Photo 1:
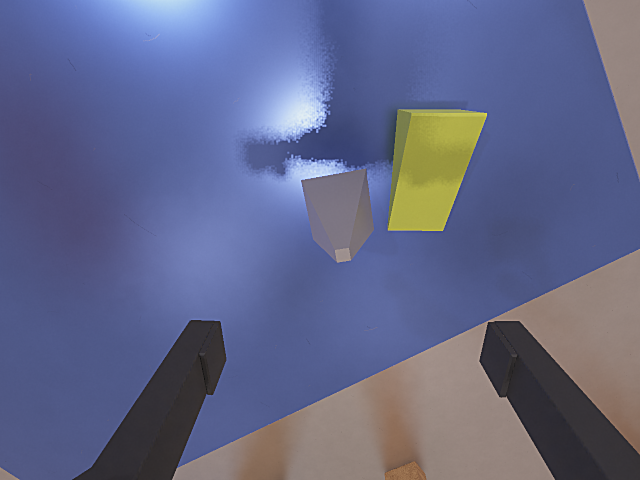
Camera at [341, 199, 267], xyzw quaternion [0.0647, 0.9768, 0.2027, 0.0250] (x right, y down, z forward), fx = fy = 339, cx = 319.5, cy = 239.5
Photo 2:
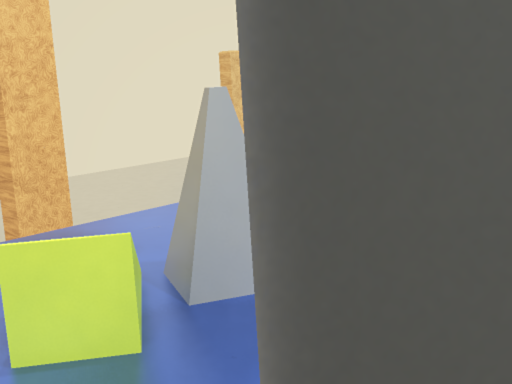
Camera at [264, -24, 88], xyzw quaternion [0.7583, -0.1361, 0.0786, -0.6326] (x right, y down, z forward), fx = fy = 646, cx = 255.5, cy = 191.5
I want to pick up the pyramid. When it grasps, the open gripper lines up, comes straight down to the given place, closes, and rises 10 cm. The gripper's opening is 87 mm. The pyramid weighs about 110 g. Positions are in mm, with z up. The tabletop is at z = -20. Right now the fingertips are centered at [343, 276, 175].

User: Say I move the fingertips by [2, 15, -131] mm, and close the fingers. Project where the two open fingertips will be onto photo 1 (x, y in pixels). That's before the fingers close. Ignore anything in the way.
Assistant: [278, 233] and [401, 233]

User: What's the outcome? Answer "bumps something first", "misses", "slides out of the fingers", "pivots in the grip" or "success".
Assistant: success

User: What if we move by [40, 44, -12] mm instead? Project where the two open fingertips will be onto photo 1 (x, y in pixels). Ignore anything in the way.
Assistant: [168, 411] and [369, 413]

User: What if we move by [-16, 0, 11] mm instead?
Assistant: [265, 359] and [553, 360]
